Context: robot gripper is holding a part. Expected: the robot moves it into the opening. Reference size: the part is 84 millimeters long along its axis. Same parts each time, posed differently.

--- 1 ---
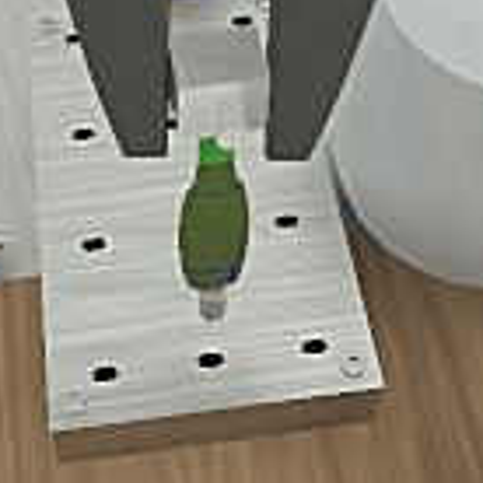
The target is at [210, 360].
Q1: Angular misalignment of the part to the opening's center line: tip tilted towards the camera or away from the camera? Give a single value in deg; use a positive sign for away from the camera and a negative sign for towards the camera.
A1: 0
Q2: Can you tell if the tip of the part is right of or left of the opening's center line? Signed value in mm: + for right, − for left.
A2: 0
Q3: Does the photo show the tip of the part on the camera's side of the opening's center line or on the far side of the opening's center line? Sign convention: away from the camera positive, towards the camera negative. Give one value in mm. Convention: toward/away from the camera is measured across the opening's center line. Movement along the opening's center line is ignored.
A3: 4

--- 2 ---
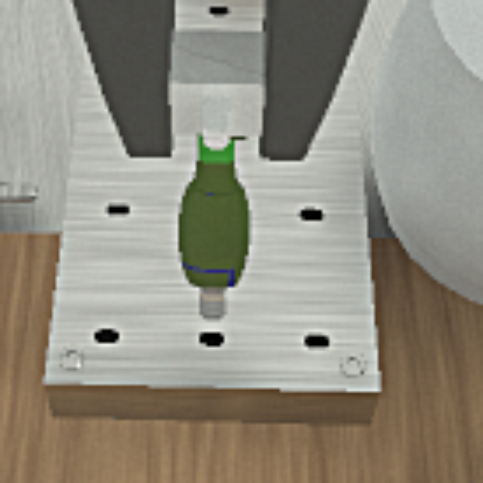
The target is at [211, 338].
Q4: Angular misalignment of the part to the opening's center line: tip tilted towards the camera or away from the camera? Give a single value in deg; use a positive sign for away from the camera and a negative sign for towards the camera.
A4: 0
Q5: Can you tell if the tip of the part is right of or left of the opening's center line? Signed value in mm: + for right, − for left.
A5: 0
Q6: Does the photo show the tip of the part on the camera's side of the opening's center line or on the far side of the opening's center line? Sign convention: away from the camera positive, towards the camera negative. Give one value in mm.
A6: 0

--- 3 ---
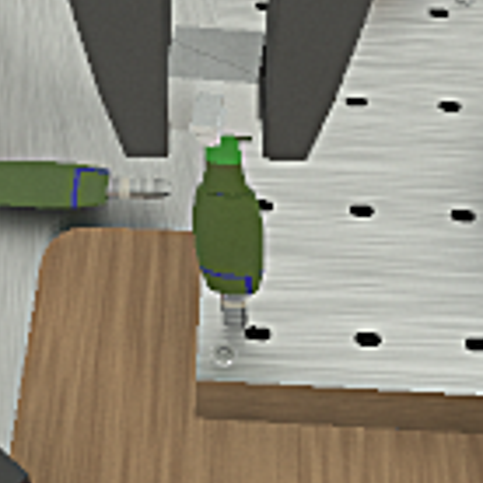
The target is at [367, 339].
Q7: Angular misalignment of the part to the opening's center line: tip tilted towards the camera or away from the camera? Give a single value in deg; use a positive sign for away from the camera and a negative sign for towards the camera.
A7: 1
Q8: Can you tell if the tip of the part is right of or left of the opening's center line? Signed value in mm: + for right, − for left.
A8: -27

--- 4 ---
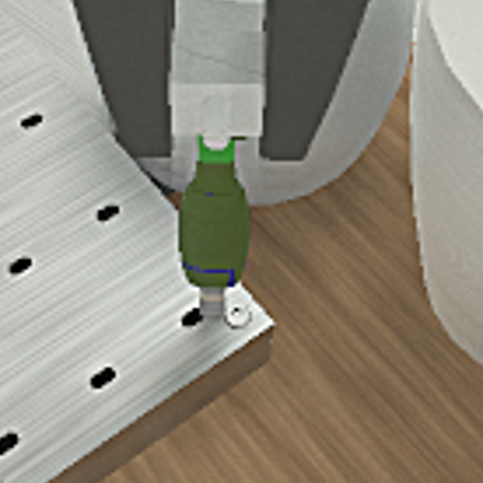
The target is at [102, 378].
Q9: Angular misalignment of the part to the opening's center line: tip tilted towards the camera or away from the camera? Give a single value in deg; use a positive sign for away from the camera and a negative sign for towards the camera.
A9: 0
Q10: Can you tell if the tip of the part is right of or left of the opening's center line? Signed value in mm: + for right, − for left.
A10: 23
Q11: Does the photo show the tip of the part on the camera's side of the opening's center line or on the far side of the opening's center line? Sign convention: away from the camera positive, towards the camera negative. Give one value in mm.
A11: 12

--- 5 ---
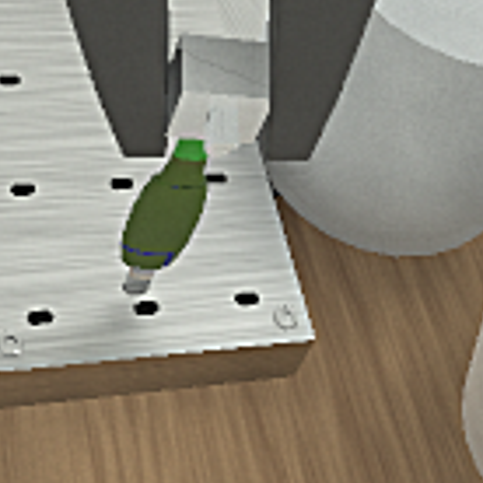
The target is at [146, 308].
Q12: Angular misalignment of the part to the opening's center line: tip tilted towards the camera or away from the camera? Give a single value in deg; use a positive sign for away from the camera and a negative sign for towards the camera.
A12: 5
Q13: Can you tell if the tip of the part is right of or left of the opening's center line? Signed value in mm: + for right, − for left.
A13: -4
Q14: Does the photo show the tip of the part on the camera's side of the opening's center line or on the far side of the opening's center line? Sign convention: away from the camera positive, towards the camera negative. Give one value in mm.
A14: 0

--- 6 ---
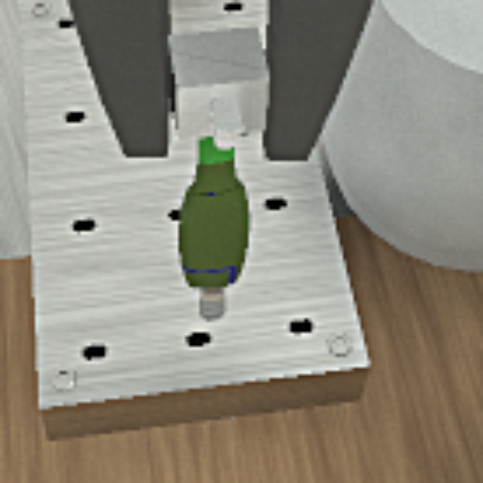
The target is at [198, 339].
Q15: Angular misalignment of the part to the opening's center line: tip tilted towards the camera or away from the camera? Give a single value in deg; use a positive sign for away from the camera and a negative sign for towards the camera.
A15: 0
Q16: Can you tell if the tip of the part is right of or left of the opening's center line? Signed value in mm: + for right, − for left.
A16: 3
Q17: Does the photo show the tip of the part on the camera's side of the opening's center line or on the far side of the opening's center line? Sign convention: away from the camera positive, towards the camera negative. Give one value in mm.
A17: -1

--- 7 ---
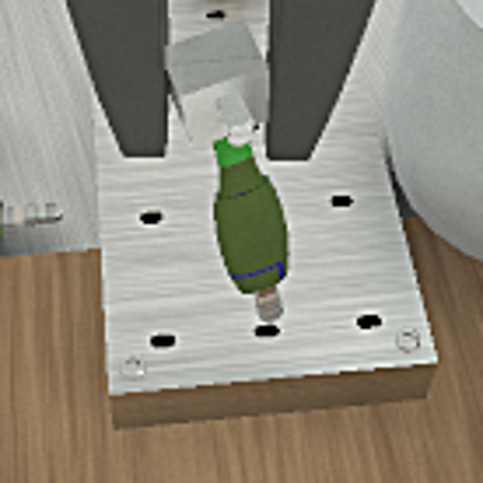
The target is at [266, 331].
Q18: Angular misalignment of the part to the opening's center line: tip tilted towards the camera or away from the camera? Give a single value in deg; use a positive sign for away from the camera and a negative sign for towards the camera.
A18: 2
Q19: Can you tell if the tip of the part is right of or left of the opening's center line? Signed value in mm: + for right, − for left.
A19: 1
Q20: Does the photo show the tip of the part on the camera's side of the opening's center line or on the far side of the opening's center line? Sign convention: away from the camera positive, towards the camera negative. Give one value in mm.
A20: -4

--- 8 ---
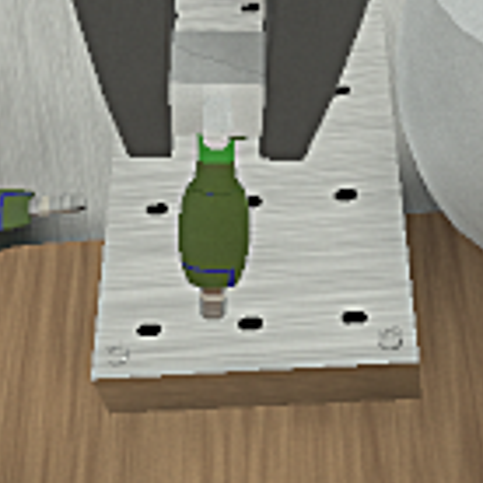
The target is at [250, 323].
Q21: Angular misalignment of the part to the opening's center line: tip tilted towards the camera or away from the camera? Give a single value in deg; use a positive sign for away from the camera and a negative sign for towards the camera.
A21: 4
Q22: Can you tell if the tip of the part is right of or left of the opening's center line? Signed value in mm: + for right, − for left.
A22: -7
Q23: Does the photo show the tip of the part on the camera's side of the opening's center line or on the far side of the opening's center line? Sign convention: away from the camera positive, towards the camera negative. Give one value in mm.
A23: -3
